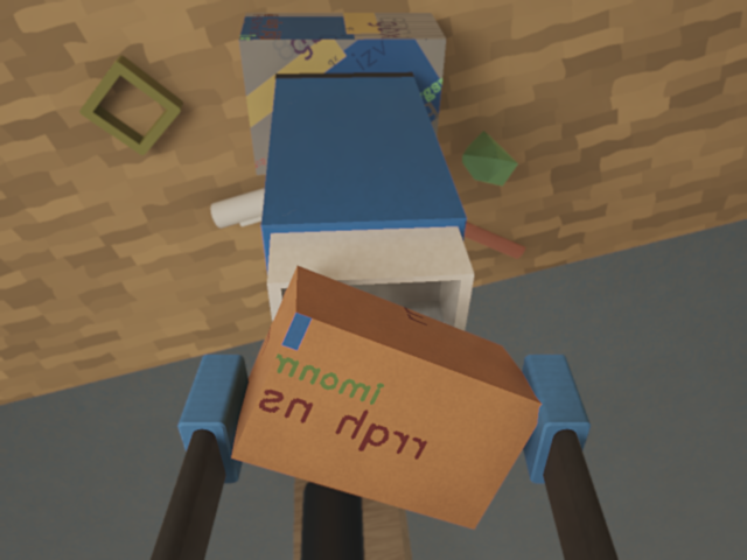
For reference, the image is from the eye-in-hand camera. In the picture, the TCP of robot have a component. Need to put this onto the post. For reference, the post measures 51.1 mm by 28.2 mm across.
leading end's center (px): (376, 364)
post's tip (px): (371, 320)
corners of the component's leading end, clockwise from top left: (297, 264), (501, 345), (443, 449), (245, 384)
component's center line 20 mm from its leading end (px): (386, 405)
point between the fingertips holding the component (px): (384, 384)
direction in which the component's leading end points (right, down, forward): [-0.13, -0.34, 0.93]
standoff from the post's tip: 10.3 mm
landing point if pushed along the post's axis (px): (372, 335)
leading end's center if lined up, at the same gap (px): (375, 348)
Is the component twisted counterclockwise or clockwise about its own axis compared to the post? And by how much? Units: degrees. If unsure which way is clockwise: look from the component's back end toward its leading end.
clockwise, 26 degrees
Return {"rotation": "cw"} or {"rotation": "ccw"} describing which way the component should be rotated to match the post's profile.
{"rotation": "ccw"}
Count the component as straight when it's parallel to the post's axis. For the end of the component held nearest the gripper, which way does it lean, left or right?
right
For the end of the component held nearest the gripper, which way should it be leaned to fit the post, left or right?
left
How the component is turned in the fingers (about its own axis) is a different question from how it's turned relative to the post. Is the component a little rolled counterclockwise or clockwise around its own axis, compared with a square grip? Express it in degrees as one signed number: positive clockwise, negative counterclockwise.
25
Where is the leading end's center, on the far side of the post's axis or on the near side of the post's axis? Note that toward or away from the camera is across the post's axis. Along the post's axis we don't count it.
far side
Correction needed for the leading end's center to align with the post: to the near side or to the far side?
near side
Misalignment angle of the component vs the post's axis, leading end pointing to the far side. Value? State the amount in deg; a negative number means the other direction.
21
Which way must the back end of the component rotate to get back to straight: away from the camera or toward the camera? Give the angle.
Away from the camera, 21°
